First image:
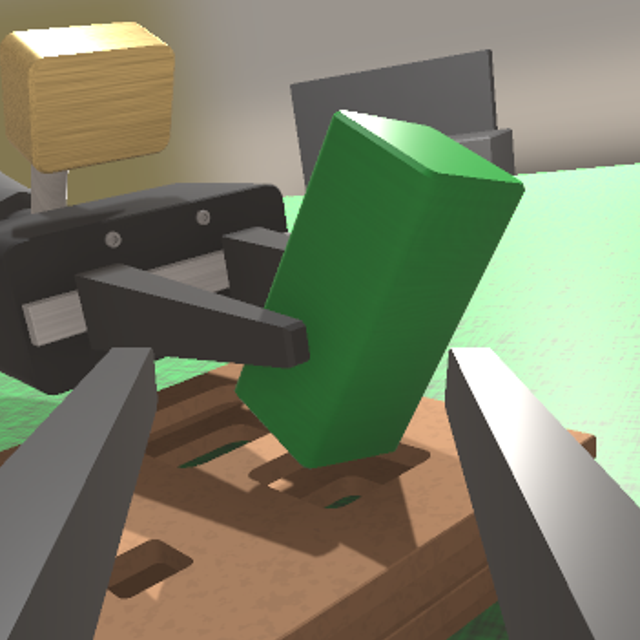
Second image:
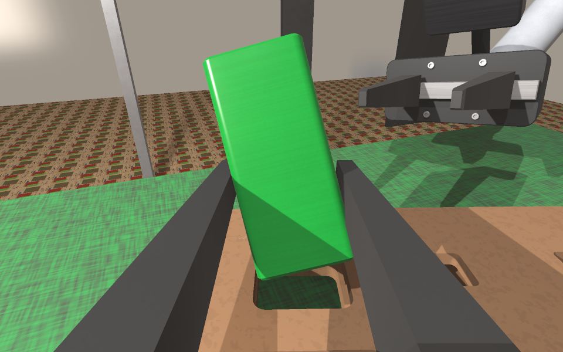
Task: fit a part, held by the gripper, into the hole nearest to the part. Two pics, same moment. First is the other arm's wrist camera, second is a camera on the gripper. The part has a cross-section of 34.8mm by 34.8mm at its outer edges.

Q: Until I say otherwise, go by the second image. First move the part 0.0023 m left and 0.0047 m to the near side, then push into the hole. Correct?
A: Not yet. That move goes the wrong way. Tilt the part's top 16.4 degrees right and 26.0 degrees to the near side, pivoting on its bottom. Move the part 0.0023 m left and 0.0047 m to the far side. Then push it straight in.

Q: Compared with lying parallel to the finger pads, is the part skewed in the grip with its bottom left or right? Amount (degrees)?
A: Right, 14.2 degrees
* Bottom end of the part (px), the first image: [314, 422]
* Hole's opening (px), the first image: [338, 464]
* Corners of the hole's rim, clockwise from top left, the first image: [240, 475], [341, 426], [438, 453], [333, 512]
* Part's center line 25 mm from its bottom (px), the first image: [348, 344]
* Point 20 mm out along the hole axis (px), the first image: [327, 395]
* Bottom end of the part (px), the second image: [307, 257]
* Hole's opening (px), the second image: [300, 270]
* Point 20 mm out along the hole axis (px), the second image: [302, 232]
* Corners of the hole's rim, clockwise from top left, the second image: [257, 241], [338, 240], [355, 308], [251, 309]
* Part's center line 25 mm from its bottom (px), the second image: [291, 194]
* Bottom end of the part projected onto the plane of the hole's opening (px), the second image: [306, 279]
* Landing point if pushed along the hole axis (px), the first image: [321, 462]

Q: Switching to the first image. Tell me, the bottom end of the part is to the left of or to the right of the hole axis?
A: Left
